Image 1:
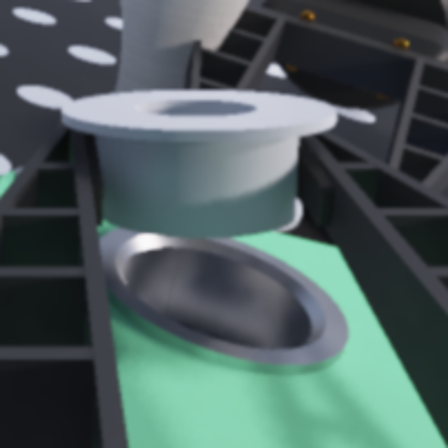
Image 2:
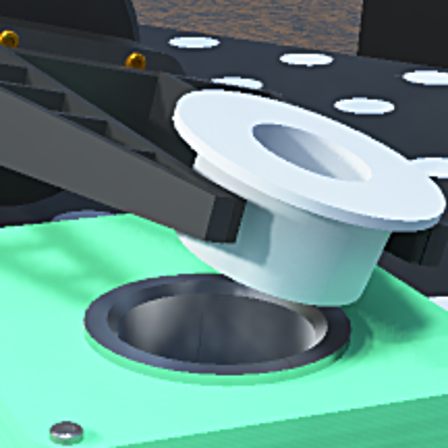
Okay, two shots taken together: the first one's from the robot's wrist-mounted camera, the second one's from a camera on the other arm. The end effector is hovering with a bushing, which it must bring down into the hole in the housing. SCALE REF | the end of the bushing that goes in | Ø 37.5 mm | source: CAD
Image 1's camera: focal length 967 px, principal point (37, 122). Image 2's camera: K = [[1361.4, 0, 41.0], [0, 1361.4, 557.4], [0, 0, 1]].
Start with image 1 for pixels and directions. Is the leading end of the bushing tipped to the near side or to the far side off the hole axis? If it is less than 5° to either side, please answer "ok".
Near side
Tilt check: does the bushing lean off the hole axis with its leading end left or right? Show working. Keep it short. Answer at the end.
Leading end at (194, 211)
20 mm back along its center line: (195, 108)
If it were straight, that would be at (225, 115)
The difference has a component of 31.2 px left
At about 5.42 px/mm, that's 31.2 / 5.42 = 5.8 mm
Its tail end leans asin(5.8 / 20) = 17° that way, so its leading end points right
So: Right
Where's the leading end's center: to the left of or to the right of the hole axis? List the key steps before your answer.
Leading end at (194, 211), hole at (219, 286)
Gap along the axis ≈ 12.9 mm
Pushed straight in, it lands at (176, 269)
Its miss has a component of 46.5 px left
Scale that way ≈ 5.24 px/mm
Offset = 46.5 / 5.24 = 8.9 mm
So: Left
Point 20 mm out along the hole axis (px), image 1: (251, 194)
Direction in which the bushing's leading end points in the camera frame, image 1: [0.02, 0.99, 0.16]
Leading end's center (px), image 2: (268, 253)
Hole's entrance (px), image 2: (216, 319)
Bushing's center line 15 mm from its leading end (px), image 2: (300, 178)
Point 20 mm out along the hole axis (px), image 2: (222, 216)
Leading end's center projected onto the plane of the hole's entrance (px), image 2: (262, 319)
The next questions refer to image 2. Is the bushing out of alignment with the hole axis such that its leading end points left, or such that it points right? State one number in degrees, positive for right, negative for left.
-18
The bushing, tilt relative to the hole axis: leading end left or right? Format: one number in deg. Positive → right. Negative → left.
-18
